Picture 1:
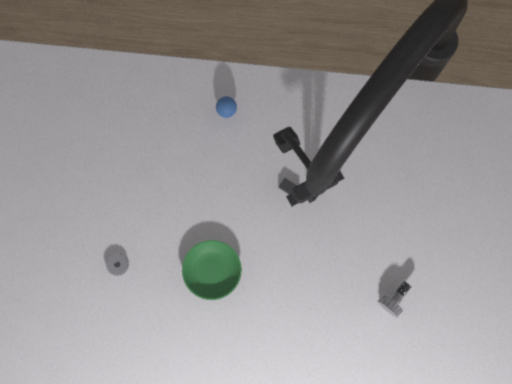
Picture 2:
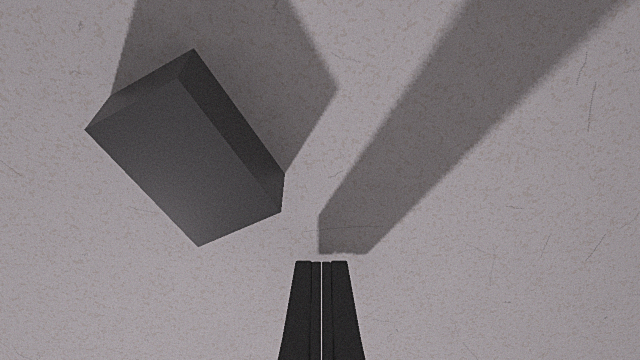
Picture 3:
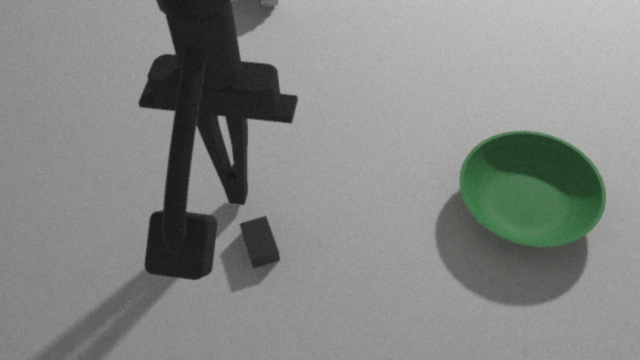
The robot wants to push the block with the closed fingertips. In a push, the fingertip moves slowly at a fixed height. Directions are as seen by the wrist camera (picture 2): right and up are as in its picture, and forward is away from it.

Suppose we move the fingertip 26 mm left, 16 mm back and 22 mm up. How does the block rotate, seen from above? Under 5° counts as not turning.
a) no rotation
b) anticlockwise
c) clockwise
c
